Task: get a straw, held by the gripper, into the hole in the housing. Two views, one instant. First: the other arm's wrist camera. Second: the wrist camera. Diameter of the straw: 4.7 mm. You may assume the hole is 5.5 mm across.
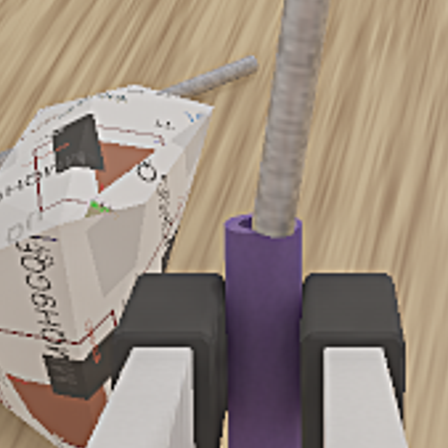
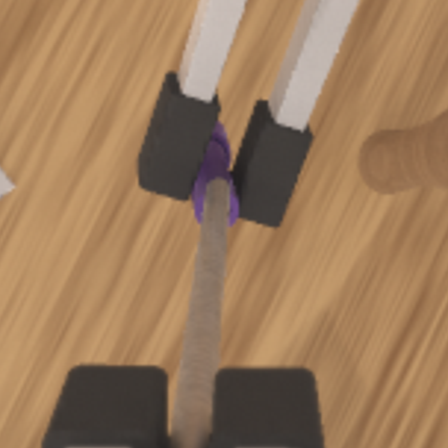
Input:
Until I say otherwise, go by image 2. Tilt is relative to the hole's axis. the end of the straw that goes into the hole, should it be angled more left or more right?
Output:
left
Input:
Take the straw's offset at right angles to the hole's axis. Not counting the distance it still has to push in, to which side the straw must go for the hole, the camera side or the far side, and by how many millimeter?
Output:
To the far side, 4.1 mm.
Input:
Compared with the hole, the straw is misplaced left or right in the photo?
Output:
Right
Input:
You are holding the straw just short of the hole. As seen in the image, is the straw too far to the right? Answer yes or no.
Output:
Yes
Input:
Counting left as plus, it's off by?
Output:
-1.1 mm
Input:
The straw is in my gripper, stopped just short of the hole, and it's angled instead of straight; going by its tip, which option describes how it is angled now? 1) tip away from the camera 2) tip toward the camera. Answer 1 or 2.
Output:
1
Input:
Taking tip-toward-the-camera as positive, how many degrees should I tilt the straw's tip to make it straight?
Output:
10 degrees
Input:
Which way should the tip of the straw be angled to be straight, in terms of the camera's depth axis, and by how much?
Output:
Toward the camera, 10°
